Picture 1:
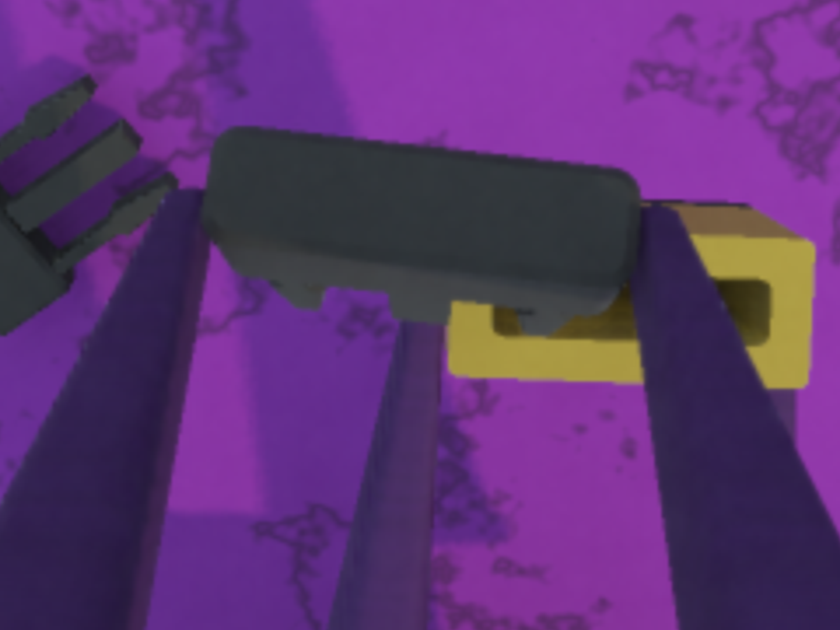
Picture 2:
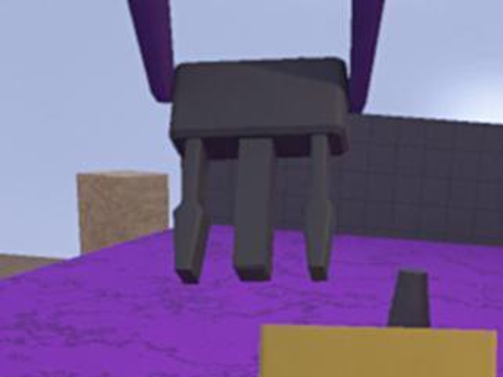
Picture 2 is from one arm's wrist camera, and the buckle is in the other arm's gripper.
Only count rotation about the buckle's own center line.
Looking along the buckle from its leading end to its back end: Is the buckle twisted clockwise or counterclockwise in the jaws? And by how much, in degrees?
5 deg counterclockwise
